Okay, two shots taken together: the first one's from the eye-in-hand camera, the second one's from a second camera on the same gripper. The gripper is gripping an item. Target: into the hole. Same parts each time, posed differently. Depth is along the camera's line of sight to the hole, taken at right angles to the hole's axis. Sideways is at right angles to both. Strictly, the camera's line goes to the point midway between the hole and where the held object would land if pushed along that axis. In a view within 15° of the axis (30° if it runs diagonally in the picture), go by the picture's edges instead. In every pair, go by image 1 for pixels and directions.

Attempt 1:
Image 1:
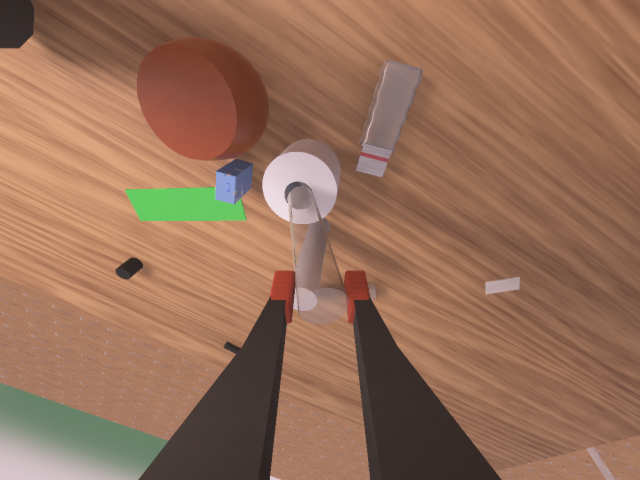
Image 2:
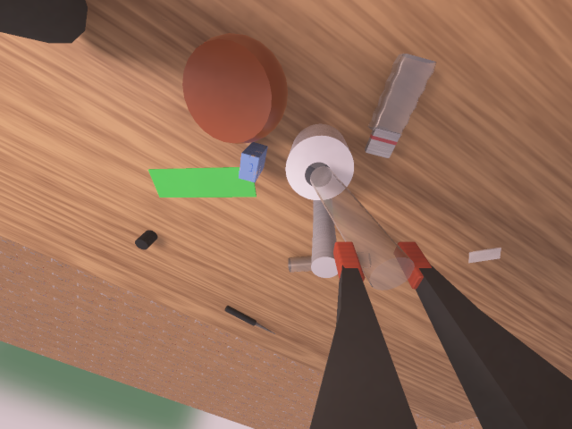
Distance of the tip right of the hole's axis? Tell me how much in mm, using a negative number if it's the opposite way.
2
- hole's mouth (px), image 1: (298, 196)

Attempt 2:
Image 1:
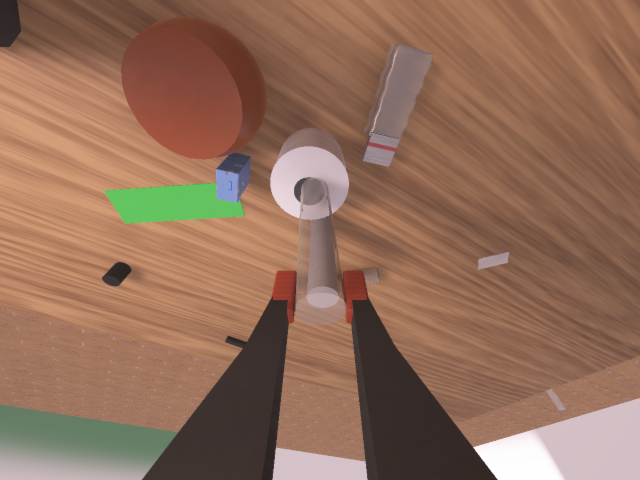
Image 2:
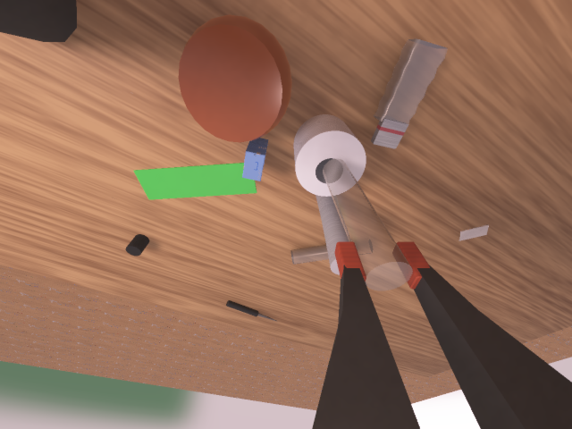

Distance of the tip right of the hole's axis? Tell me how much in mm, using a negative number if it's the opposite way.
4

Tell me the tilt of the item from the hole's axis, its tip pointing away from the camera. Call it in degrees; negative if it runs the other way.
0
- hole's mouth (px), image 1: (309, 191)

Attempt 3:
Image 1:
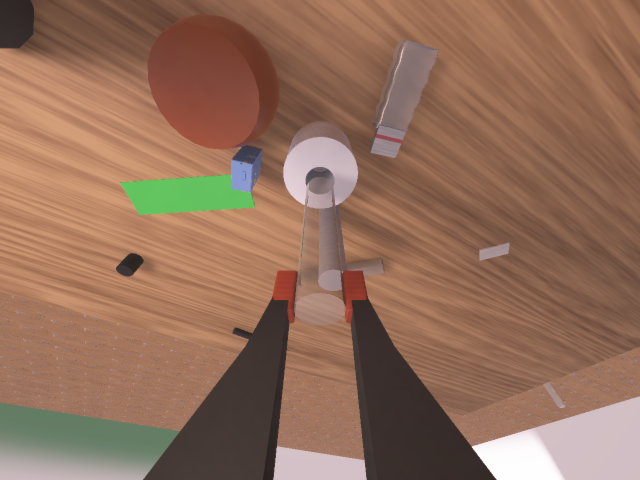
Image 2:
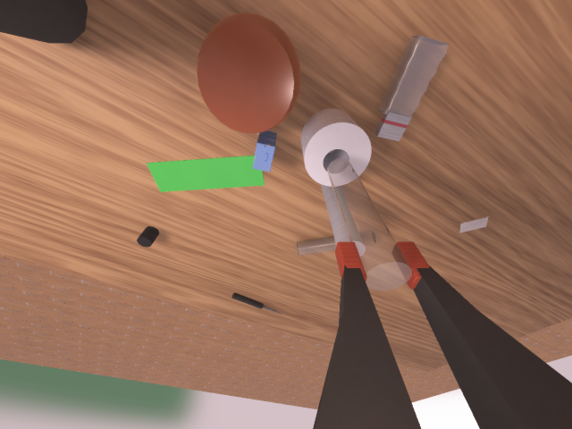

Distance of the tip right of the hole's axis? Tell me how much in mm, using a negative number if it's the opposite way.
0

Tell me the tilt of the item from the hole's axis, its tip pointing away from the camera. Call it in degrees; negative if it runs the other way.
0
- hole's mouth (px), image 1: (320, 181)

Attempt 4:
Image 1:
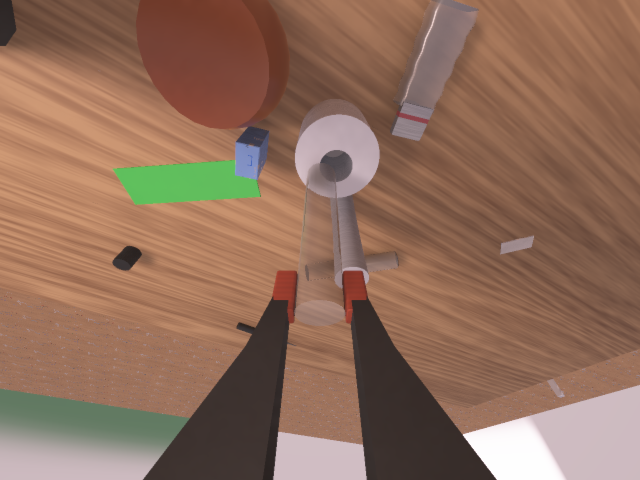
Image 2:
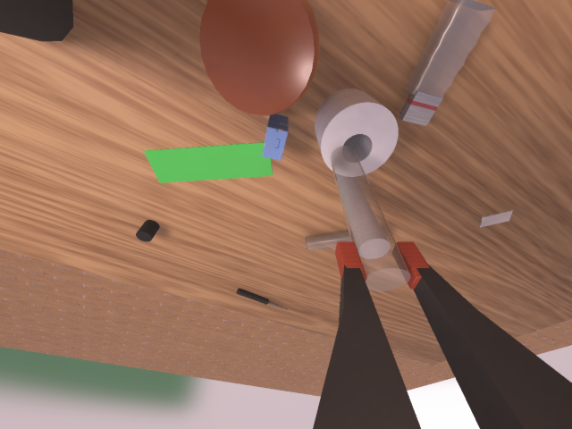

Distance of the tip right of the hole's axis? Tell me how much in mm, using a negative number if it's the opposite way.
-12

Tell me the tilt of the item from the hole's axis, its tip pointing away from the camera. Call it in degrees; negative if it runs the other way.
-5
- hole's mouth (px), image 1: (336, 166)

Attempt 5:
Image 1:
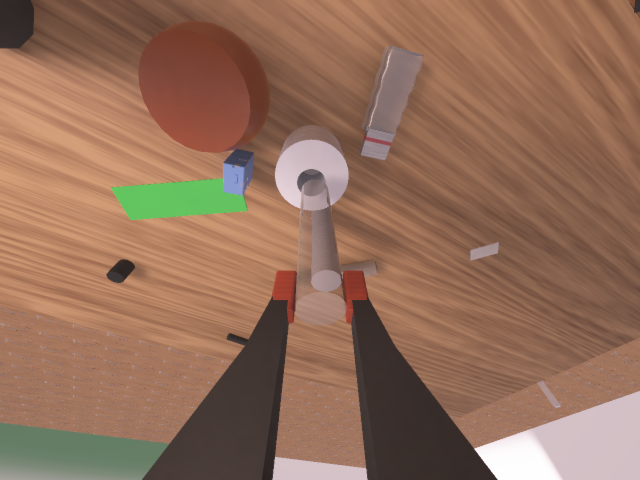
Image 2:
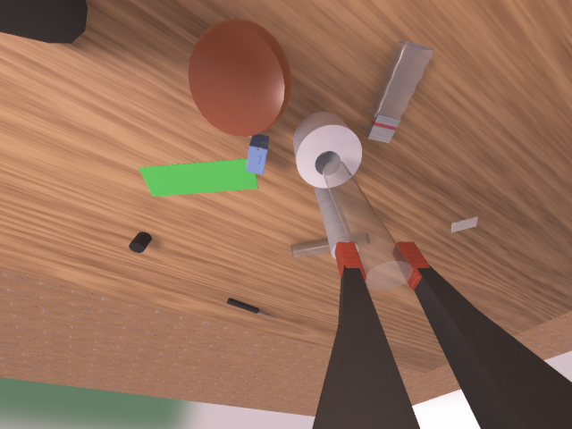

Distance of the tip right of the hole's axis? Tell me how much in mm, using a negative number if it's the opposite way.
3

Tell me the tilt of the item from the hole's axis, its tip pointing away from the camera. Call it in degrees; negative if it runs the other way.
0
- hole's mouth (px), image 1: (311, 183)
